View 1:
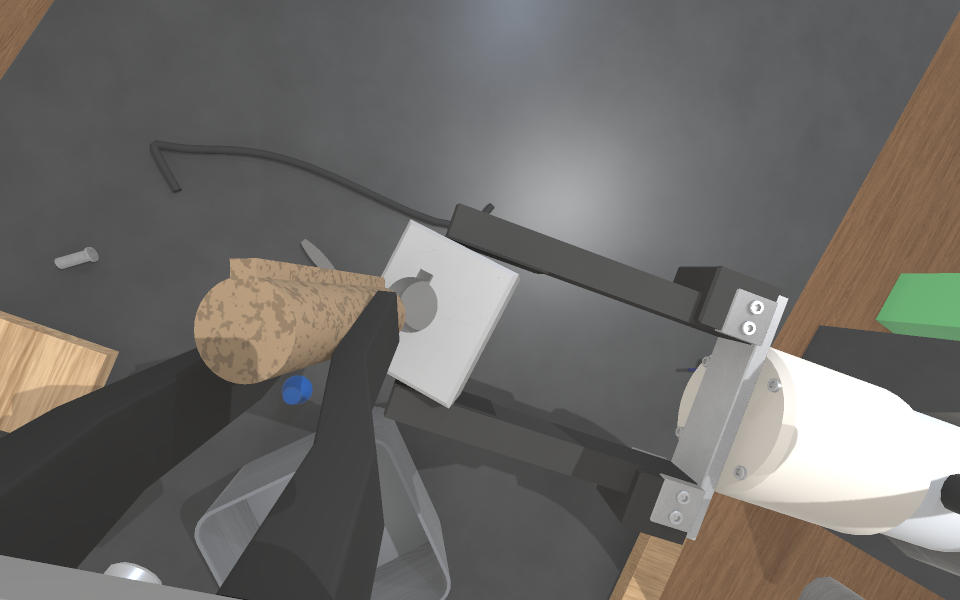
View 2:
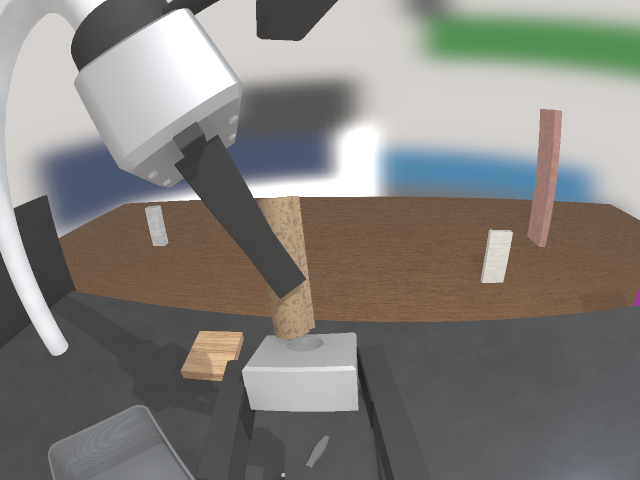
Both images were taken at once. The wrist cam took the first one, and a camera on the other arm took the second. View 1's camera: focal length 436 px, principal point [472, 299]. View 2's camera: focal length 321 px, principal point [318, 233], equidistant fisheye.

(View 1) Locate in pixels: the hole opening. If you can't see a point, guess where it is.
[410, 304]
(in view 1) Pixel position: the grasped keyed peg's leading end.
[378, 314]
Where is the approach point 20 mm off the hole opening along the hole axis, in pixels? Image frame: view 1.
[392, 303]
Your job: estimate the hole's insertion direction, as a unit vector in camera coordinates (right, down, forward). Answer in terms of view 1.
[0.13, 0.03, 0.99]
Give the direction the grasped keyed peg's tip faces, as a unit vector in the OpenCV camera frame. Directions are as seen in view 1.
[0.11, 0.00, 0.99]
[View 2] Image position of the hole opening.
[304, 343]
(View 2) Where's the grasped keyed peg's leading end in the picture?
[292, 331]
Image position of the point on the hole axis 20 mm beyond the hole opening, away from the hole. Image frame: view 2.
[301, 307]
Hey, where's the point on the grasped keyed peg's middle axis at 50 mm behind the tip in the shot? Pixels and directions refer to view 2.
[279, 240]
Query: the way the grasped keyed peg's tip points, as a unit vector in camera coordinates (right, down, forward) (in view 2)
[0.12, 0.99, 0.09]
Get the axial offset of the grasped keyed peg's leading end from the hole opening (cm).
0.42 cm
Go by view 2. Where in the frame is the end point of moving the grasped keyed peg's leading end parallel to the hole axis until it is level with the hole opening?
[292, 338]
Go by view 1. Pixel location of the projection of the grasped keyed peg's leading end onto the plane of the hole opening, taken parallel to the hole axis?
[382, 314]
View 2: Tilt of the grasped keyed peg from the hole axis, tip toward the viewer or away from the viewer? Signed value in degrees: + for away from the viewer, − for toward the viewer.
1.5
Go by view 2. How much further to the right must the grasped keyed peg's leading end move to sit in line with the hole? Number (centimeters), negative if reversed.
0.60
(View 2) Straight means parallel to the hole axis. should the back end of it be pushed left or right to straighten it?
right
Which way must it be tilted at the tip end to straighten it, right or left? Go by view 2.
left
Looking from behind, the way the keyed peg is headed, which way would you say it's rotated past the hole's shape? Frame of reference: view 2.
Counterclockwise.
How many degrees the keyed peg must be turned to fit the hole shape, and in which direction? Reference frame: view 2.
28.4° clockwise
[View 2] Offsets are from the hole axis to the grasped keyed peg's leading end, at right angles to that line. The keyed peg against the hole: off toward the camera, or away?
away
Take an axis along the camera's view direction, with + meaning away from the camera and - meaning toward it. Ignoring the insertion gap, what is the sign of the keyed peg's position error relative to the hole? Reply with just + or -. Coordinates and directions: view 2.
+
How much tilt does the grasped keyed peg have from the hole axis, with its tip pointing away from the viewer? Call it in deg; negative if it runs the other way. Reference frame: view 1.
1.0
